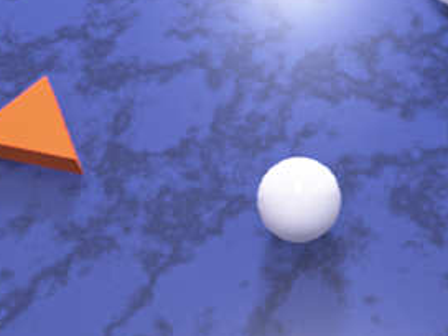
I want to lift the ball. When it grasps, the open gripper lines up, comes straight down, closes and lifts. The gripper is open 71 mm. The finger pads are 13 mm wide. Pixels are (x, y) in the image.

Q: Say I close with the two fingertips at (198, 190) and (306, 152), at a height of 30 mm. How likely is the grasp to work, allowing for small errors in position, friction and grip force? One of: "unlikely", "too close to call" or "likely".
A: unlikely
